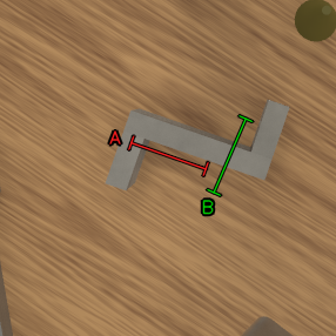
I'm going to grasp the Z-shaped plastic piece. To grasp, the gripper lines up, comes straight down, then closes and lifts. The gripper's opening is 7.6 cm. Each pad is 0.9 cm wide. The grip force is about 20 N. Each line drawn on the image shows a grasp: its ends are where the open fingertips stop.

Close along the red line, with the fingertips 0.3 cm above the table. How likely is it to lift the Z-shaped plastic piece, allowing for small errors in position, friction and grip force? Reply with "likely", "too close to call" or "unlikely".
unlikely
